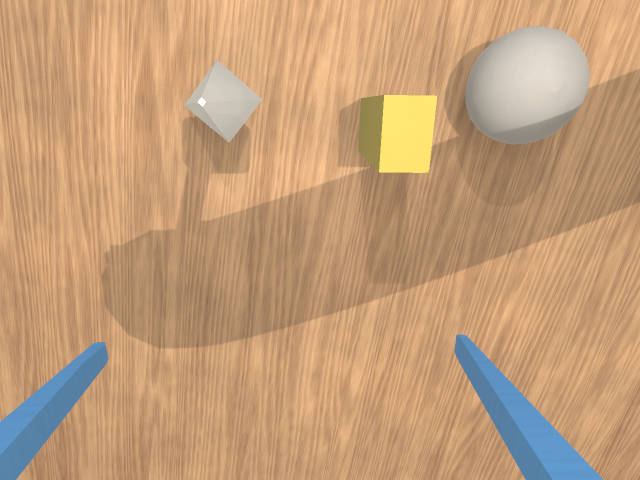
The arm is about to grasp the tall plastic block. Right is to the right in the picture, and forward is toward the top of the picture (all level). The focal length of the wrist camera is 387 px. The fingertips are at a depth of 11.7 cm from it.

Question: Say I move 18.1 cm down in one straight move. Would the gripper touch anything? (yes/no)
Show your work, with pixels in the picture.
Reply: Path of the gripper's tip: (282, 346) to (299, 202)
Height above the table: 21.6 cm to 3.4 cm
Nothing is in the way.
Answer: no

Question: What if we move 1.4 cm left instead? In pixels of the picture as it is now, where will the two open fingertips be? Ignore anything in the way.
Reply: (59, 350) and (409, 343)

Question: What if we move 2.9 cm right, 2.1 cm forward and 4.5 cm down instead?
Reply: (229, 235) and (494, 231)

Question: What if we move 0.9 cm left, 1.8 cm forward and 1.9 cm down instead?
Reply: (97, 270) and (414, 264)

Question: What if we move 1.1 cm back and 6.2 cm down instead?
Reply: (178, 290) and (405, 285)

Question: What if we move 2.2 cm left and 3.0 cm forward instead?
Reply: (6, 255) and (390, 249)

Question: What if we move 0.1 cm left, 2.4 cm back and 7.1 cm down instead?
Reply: (185, 305) and (397, 301)

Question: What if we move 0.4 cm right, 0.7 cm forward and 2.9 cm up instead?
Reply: (52, 402) and (520, 392)
